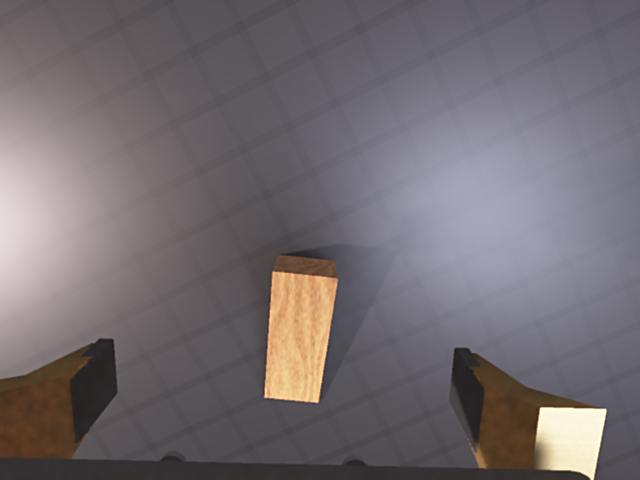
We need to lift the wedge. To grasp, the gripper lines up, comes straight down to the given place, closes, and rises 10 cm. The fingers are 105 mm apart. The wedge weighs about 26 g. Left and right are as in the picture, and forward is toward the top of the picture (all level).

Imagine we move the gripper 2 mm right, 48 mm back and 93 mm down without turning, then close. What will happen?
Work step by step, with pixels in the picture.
Open fingertips: [203, 363] and [399, 368]
Their height above the table: 8 mm
Way in: clear.
The fingers overlap it by 6 mm from their tips.
Width at the pads: 29 mm
Once gripped, the pads press on it head-on.
Weight: about 26 g
Center of mass: [300, 318], 28 mm horizontally from the middle of where it's gripped
The pads can hold that.
Answer: It's held firmly, and lifts cleanly.

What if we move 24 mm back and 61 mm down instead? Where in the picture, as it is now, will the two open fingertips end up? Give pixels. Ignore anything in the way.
[179, 350] and [409, 355]
